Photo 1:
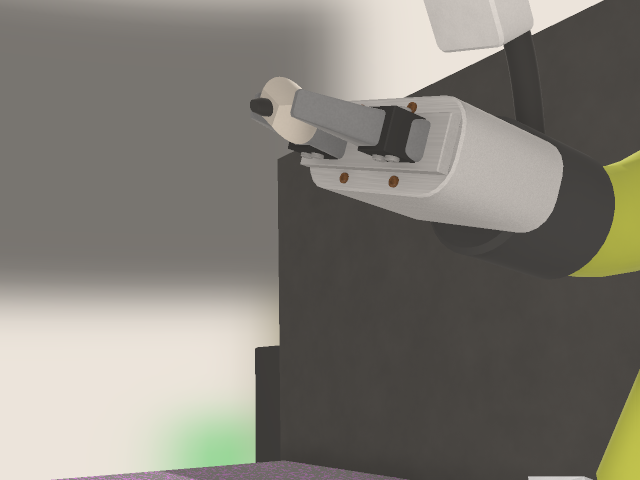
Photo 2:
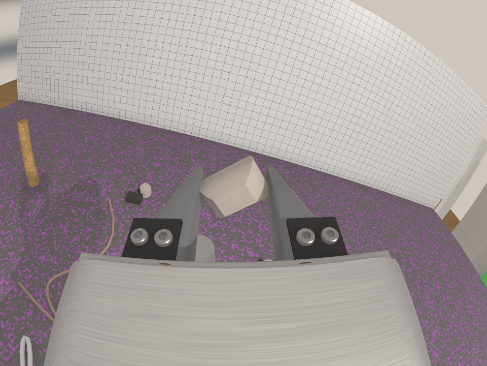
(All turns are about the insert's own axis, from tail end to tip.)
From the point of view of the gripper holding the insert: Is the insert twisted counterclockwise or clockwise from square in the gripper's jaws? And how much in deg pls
counterclockwise, 29.0°
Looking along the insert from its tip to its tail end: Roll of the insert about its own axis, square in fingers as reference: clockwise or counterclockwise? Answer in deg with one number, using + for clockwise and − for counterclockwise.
+29.0
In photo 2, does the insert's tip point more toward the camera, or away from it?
away
